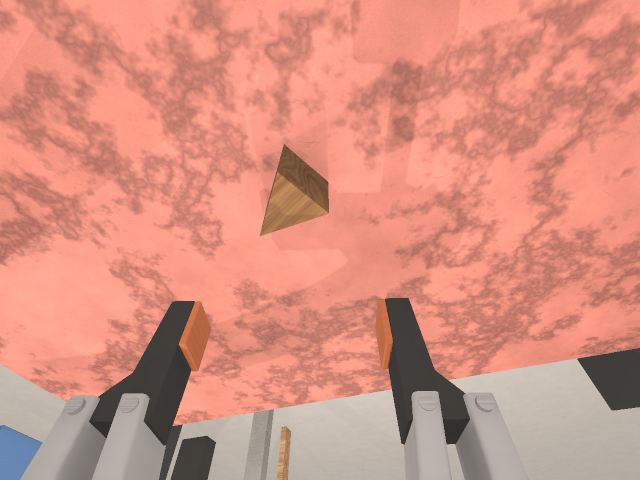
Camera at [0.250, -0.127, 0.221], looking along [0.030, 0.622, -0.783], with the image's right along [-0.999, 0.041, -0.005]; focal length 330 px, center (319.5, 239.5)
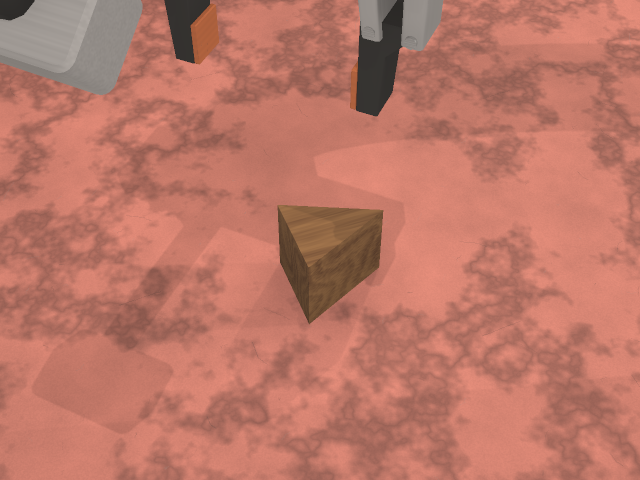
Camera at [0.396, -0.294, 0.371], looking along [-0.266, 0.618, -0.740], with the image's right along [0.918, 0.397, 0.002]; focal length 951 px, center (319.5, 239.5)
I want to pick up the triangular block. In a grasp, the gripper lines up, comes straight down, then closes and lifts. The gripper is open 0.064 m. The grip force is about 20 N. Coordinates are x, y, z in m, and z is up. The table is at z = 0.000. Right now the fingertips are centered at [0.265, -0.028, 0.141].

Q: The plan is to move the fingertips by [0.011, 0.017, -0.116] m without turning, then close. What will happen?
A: It's held firmly, and lifts cleanly.

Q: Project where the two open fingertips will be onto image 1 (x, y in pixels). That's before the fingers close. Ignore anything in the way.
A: [243, 196] and [336, 194]

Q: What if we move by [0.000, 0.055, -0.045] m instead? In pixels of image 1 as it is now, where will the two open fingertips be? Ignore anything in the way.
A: [251, 314] and [360, 313]

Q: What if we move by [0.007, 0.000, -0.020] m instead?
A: [202, 278] and [353, 276]

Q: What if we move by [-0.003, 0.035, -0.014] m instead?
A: [240, 339] and [374, 337]

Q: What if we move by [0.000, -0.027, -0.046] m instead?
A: [220, 191] and [366, 188]

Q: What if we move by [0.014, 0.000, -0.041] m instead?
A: [201, 246] and [335, 244]

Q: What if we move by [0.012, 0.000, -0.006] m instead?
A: [179, 303] and [342, 301]

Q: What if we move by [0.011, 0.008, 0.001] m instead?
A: [183, 331] and [347, 329]

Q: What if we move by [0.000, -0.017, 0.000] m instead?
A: [194, 283] and [379, 281]
